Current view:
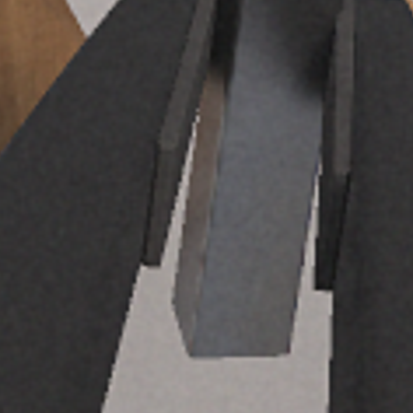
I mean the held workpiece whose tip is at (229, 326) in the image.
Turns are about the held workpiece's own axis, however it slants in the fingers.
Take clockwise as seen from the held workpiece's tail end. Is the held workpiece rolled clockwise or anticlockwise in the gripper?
Anticlockwise
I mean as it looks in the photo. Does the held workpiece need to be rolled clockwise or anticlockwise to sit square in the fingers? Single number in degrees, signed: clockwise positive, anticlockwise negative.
16
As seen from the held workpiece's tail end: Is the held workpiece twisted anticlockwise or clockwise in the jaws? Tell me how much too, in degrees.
16° anticlockwise
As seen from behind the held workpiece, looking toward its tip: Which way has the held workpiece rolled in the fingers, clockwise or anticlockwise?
Anticlockwise
